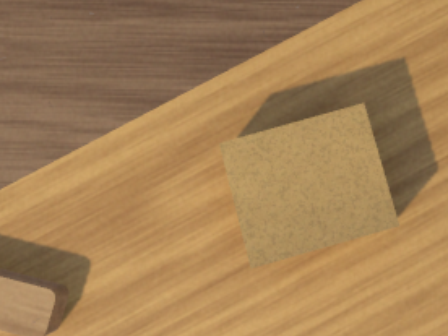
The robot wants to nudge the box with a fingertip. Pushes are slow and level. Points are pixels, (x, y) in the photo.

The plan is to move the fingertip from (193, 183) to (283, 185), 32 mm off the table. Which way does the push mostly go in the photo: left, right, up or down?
right

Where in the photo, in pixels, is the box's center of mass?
(309, 184)

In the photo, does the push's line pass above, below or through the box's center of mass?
Through it

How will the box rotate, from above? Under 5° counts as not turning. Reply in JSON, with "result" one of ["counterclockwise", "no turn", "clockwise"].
{"result": "no turn"}
